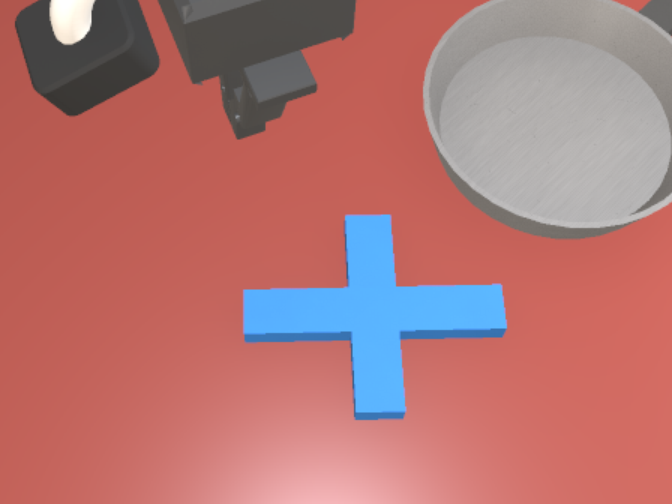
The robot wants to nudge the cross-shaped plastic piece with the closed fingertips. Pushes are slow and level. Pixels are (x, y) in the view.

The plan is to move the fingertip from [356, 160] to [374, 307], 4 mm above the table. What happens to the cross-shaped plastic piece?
It slides along with almost no turn.
